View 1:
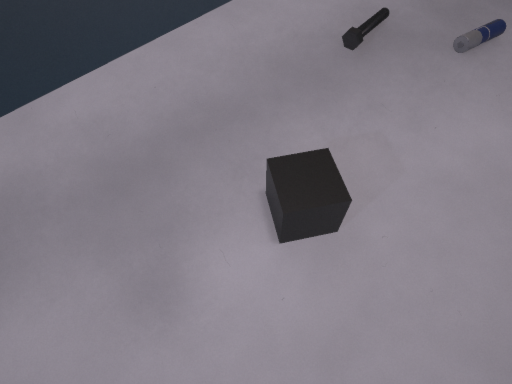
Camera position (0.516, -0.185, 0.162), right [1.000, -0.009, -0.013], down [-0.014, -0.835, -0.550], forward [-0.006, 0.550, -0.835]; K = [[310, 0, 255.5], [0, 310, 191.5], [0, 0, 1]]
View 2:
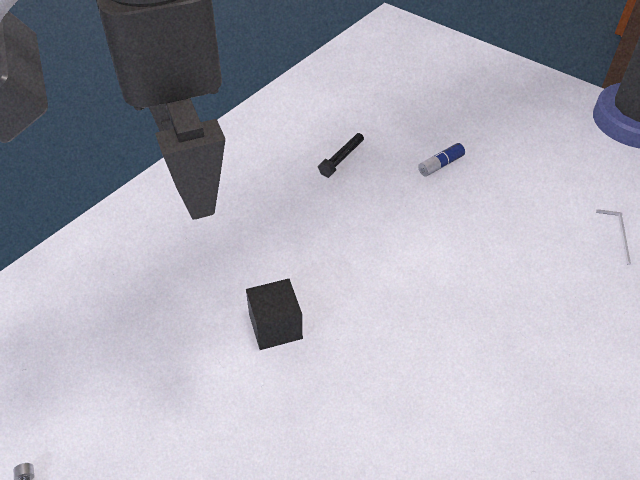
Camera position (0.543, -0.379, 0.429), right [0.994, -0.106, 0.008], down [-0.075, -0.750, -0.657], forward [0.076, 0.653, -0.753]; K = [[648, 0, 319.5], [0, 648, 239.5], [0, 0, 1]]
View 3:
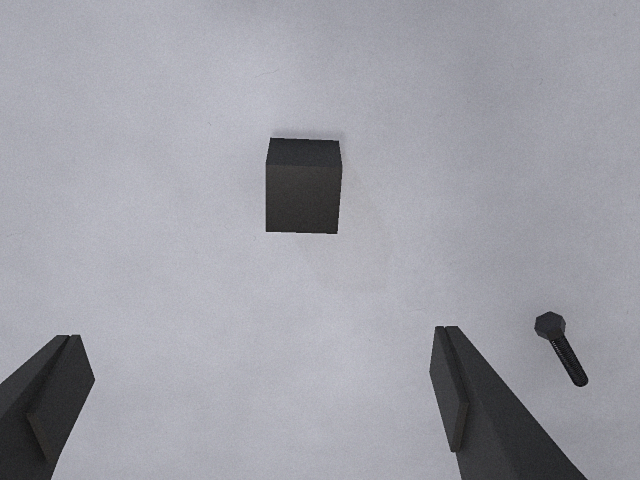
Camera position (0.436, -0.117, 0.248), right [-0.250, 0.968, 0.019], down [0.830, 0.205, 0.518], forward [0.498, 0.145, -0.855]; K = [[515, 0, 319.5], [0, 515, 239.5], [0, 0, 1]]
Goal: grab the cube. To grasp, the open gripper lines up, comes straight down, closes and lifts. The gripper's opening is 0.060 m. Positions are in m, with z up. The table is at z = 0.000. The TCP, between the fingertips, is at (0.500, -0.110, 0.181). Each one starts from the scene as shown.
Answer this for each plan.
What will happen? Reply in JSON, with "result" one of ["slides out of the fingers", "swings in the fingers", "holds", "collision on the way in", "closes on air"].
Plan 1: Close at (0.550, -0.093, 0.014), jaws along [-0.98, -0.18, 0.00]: {"result": "holds"}
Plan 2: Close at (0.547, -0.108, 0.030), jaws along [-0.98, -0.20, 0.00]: {"result": "holds"}
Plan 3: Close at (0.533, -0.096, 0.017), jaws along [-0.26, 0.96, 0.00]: {"result": "holds"}
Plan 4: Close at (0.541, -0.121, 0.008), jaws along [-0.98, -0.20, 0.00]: {"result": "slides out of the fingers"}
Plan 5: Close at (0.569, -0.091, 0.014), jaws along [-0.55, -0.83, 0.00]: {"result": "slides out of the fingers"}
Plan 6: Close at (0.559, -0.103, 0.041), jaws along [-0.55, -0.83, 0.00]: {"result": "closes on air"}
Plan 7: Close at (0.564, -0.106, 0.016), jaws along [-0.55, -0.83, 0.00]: {"result": "slides out of the fingers"}
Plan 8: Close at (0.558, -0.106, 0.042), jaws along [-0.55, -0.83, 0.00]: {"result": "closes on air"}
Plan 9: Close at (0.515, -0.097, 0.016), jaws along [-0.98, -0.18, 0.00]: {"result": "collision on the way in"}
